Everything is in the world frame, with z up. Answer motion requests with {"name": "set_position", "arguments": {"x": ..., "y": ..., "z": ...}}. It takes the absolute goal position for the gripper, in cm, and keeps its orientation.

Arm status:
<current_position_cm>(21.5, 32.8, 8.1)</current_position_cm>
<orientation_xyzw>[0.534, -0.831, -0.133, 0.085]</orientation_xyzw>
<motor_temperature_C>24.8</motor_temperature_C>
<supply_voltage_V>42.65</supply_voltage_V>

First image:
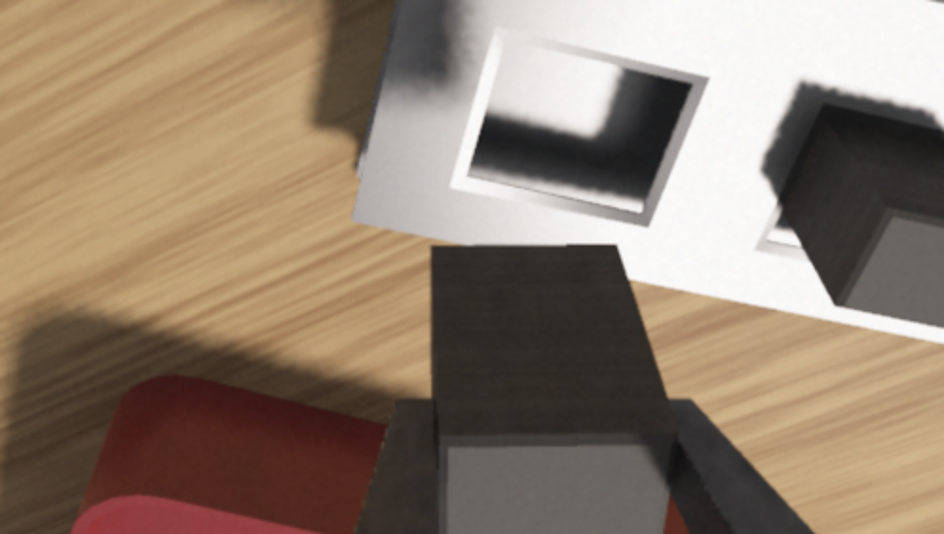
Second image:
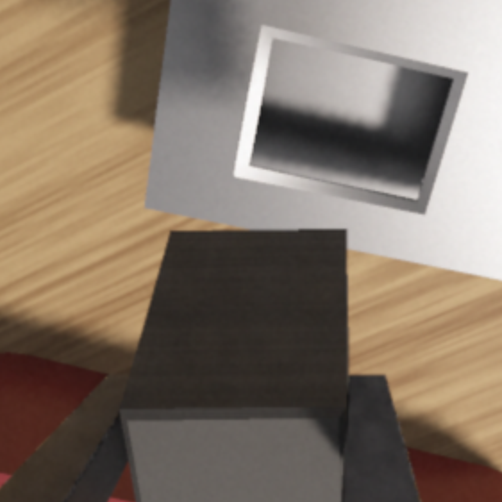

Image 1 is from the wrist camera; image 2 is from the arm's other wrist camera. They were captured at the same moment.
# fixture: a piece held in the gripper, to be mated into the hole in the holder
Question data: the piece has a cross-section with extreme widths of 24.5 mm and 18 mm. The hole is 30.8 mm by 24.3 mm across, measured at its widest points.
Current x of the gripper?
21.5 cm
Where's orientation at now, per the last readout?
[0.534, -0.831, -0.133, 0.085]
